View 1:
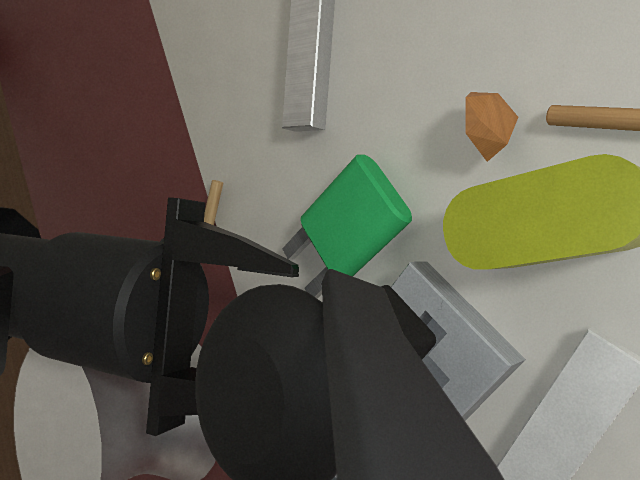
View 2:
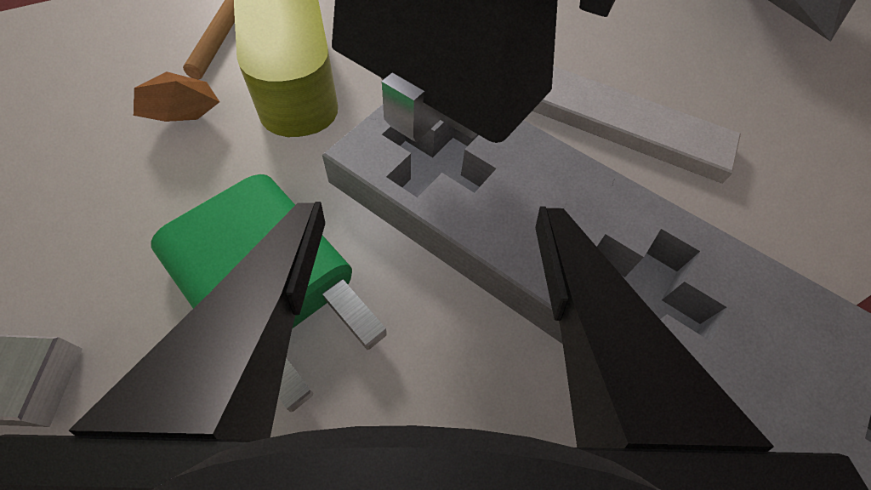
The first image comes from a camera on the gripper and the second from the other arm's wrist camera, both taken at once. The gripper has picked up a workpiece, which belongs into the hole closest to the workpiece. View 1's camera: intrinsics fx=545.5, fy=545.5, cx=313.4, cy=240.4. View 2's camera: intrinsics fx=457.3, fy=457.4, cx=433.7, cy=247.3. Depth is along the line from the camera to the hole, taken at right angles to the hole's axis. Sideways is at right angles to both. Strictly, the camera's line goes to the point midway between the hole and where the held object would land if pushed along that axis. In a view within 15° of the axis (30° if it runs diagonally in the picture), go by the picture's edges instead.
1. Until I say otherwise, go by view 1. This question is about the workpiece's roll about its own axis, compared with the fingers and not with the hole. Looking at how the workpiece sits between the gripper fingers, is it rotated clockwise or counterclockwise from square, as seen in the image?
Clockwise
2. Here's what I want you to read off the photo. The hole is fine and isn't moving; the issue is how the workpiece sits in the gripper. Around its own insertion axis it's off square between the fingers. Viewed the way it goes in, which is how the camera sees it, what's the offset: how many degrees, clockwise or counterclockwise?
13 degrees clockwise
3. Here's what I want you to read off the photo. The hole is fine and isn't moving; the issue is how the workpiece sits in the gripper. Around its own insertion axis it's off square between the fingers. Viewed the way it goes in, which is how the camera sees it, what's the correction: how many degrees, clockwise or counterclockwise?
13 degrees counterclockwise
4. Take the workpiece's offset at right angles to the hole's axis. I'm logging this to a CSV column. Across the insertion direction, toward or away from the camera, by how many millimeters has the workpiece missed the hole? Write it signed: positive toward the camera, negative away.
2
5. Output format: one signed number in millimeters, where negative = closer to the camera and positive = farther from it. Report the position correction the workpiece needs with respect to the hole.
2
